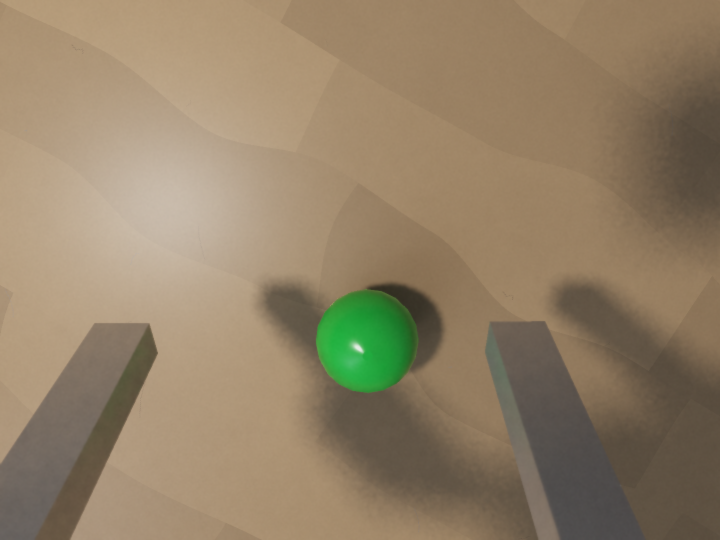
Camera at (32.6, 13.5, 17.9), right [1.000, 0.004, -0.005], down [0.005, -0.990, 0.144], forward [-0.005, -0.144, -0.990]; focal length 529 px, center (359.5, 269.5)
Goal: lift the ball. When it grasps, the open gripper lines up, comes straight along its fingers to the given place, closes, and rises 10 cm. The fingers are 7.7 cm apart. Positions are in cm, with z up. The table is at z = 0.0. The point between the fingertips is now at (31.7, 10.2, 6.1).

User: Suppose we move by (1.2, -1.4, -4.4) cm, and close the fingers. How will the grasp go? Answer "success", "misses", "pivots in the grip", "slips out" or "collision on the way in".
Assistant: success

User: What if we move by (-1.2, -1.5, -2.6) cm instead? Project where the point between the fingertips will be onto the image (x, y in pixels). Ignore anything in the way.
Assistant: (285, 364)

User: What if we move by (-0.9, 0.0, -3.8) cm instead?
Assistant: (301, 302)

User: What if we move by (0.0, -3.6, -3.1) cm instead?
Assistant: (329, 427)

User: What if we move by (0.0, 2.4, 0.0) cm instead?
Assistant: (319, 232)

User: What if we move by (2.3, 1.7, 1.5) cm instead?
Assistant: (430, 276)

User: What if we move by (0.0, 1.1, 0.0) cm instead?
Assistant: (319, 290)
